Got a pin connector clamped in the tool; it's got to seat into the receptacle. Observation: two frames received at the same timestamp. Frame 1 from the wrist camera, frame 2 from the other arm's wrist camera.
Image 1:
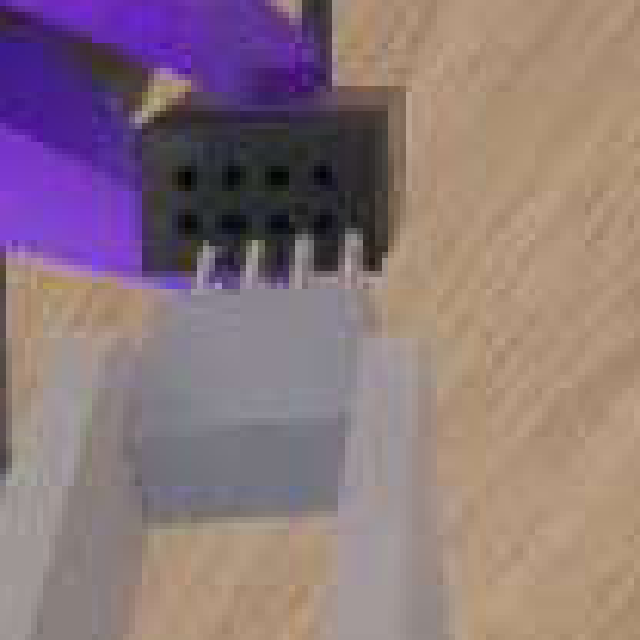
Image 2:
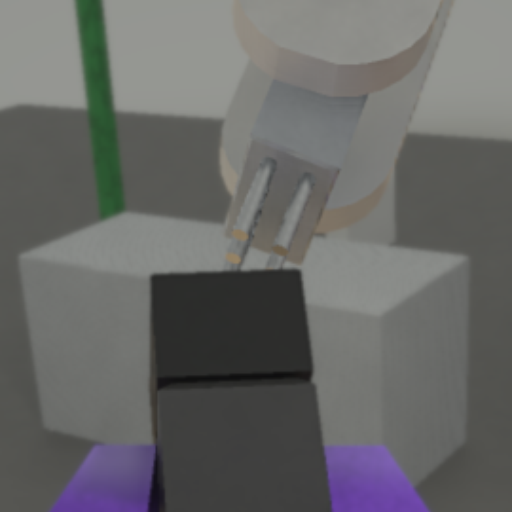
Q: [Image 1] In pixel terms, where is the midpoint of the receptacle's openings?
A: (255, 201)
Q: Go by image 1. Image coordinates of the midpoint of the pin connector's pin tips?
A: (285, 265)
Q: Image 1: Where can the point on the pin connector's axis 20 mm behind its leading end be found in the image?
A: (251, 448)
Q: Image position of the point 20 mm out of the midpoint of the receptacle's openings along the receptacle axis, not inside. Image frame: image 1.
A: (205, 259)
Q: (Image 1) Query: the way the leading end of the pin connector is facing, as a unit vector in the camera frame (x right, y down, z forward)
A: [0.00, -0.60, 0.80]
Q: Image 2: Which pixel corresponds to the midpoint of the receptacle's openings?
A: (219, 330)
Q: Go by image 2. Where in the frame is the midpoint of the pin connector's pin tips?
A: (248, 276)
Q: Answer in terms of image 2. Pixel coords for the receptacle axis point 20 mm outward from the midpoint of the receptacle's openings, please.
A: (200, 130)
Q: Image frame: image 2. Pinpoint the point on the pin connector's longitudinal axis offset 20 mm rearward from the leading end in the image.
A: (316, 105)
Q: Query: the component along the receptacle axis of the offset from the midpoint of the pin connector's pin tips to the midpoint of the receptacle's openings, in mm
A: 7 mm
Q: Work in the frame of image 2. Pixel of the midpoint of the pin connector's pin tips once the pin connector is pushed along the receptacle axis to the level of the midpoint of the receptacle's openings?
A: (256, 349)
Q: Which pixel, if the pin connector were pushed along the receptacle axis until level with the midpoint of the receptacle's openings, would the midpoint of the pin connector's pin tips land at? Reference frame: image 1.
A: (300, 244)
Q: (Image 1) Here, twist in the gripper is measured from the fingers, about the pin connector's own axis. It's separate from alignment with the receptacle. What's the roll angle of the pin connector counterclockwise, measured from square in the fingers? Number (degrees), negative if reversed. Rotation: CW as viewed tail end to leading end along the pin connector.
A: +6
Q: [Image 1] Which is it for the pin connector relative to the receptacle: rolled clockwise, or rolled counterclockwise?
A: counterclockwise
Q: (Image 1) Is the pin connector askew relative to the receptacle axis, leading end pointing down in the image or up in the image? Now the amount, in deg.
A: up, 23°
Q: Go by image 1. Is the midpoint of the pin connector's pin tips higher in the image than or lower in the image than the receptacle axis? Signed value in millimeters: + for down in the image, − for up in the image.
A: +3
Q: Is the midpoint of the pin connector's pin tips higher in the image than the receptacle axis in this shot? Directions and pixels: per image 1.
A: no
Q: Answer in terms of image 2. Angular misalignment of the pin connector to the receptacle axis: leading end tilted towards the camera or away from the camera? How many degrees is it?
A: towards, 4°
